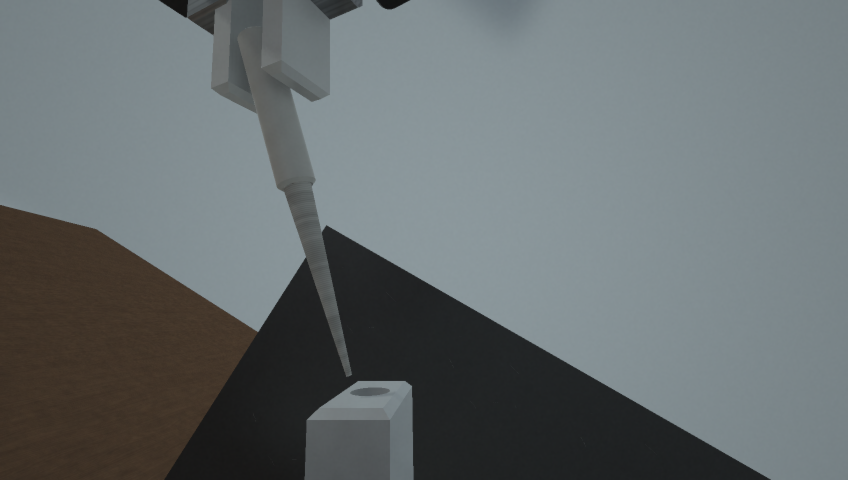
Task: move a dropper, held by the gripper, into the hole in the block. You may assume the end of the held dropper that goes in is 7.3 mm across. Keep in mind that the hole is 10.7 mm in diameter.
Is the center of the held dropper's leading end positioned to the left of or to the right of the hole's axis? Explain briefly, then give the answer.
Tip at (349, 375), hole at (370, 391)
Gap along the axis ≈ 5.5 mm
Pushed straight in, it lands at (348, 398)
Its miss has a component of 21.5 px to the left
Scale that way ≈ 3.9 px/mm
Offset = 21.5 / 3.9 = 5.5 mm
Answer: left
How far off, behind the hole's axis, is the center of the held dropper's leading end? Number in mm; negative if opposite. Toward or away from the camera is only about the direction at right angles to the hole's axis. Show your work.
Tip at (349, 375), hole at (370, 391)
Gap along the axis ≈ 5.5 mm
Pushed straight in, it lands at (348, 398)
Its miss has a component of 5.6 px toward the viewer
Scale that way ≈ 0.83 px/mm
Offset = 5.6 / 0.83 = 6.7 mm
Answer: -6.7
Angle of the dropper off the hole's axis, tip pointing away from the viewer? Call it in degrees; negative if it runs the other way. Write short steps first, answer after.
If it were straight, the dropper would be seen about 81° from end-on
It's seen about 80° from end-on
Its rear end leans 81 - 80 = 1° toward the viewer, so its tip points away from the viewer
Answer: 1
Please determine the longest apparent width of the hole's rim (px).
40 px
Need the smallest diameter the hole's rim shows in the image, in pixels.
8 px
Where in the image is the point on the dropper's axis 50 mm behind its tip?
(298, 190)
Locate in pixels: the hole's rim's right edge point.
(390, 390)
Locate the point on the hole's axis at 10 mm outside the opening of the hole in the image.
(370, 353)
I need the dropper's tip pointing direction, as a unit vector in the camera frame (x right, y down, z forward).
[0.29, 0.95, -0.10]
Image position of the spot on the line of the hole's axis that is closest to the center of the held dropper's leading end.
(370, 370)
